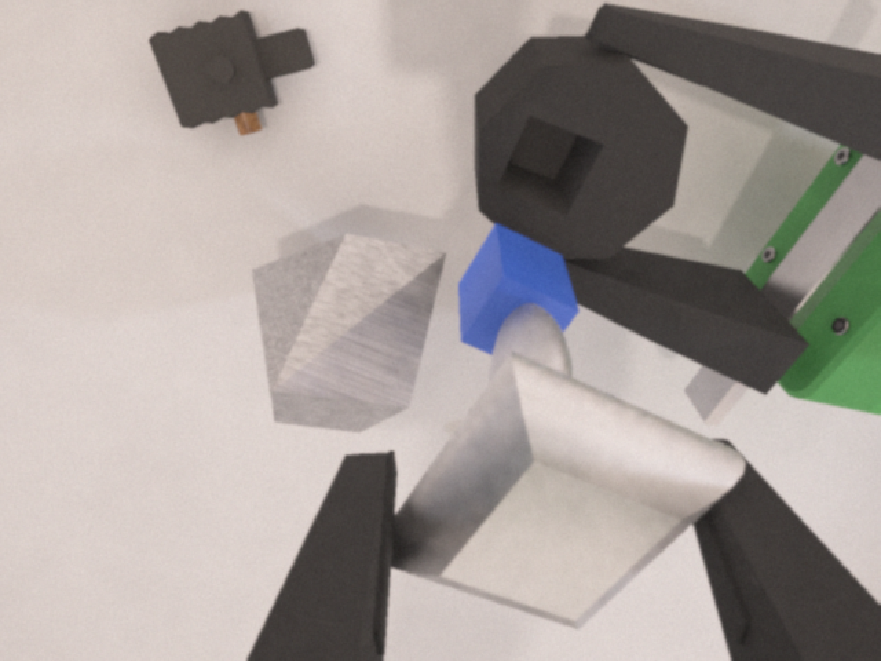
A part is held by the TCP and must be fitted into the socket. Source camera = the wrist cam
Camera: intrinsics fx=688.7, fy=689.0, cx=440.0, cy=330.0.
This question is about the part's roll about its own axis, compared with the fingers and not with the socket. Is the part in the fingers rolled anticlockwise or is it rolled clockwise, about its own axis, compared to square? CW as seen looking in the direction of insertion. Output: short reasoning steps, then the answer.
Across its leading end, its midline runs from (477, 253) to (539, 282)
Square in the fingers, that would run from (473, 269) to (545, 266)
So it's rolled about 31° clockwise
So: Clockwise

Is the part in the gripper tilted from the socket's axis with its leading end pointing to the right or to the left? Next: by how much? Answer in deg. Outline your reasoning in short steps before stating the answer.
Leading end at (509, 267)
50 mm back along its center line: (534, 417)
If it were straight, that would be at (533, 423)
The difference has a component of 2.1 px to the right
At about 6.26 px/mm, that's 2.1 / 6.26 = 0.3 mm
Its back end leans asin(0.3 / 50) = 0° that way
So: 0 degrees

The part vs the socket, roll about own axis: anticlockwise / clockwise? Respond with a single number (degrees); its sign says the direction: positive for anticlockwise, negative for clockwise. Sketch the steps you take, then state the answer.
Across its leading end, its midline runs from (477, 253) to (539, 282)
Matched to the socket, that would run from (476, 256) to (541, 279)
So it's rolled about 7° clockwise
So: -7

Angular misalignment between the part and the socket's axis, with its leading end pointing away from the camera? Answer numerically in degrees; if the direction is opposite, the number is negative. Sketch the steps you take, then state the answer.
If it were straight, the part would be seen about 30° from end-on
It's seen about 29° from end-on
Its back end leans 30 - 29 = 1° nearer to the camera, so its leading end points further from the camera
So: 1

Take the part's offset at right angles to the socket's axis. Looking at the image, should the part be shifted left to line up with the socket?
No

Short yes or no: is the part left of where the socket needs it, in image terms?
Yes

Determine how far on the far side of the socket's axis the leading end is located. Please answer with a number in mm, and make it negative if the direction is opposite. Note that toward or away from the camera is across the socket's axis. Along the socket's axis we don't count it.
15.3

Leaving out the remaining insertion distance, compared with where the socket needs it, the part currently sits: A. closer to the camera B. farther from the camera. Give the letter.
B
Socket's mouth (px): (548, 167)
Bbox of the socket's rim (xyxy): [495, 115, 604, 215]
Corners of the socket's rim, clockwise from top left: (529, 115), (604, 144), (566, 215), (495, 189)
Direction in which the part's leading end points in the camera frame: [0.00, -0.55, 0.83]
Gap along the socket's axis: 12.0 mm
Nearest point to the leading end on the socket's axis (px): (556, 189)
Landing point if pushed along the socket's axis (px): (505, 242)
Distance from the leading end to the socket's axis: 20.3 mm
